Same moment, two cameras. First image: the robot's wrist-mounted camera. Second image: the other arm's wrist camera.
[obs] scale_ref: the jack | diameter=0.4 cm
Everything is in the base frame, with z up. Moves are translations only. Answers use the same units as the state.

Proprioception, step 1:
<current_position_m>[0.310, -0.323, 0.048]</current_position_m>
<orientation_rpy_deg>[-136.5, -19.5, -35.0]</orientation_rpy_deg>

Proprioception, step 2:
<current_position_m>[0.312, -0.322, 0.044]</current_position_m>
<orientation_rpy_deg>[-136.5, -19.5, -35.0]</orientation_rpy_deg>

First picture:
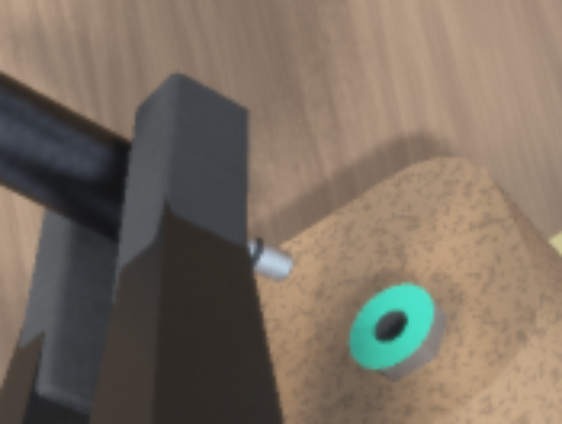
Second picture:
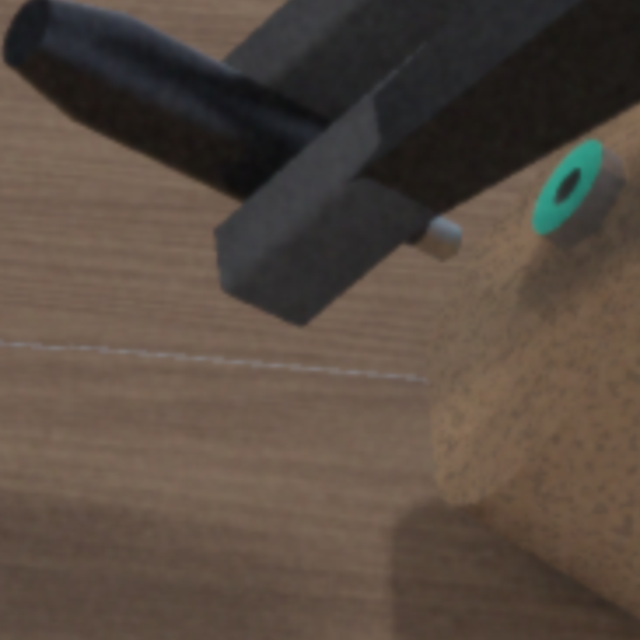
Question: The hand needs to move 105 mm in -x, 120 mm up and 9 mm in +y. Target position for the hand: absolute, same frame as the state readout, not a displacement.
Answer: [0.207, -0.313, 0.164]
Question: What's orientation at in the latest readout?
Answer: [-136.5, -19.5, -35.0]
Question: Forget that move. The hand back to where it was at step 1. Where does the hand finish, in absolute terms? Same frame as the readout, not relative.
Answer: [0.310, -0.323, 0.048]
